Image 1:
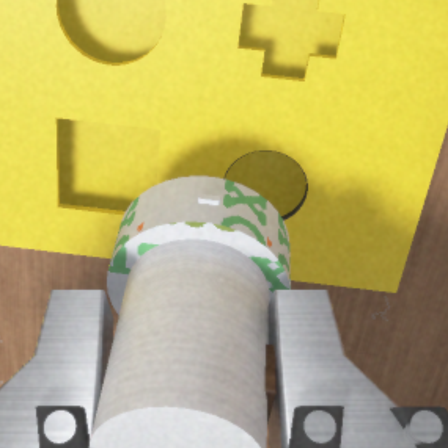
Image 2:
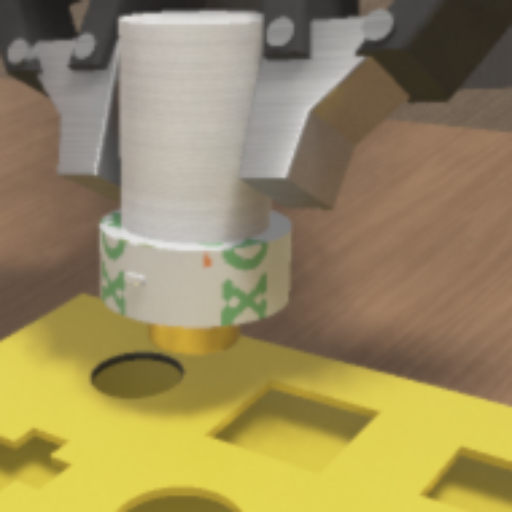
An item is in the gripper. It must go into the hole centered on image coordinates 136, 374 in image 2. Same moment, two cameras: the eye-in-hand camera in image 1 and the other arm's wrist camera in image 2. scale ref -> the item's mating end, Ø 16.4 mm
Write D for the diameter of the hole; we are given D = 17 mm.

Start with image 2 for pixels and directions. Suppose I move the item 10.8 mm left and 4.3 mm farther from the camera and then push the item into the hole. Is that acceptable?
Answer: No. Tilt the item's rear end 4° left and 6° closer to the camera, pivoting on its leading end. Then make that move, and push it straight in.
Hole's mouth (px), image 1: [264, 188]
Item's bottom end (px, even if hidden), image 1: [206, 218]
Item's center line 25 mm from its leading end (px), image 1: [195, 309]
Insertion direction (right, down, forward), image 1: [0.09, -0.54, 0.83]
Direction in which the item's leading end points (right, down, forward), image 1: [0.10, -0.64, 0.76]
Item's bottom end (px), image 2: [193, 337]
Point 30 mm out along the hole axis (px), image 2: [122, 223]
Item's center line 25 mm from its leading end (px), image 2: [195, 200]
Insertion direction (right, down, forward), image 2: [0.10, 0.90, 0.42]
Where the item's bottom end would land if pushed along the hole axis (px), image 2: [196, 381]
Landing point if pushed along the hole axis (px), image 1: [209, 196]
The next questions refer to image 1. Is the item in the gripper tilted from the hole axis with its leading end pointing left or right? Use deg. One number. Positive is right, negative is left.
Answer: 0
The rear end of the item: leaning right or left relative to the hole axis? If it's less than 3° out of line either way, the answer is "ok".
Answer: ok
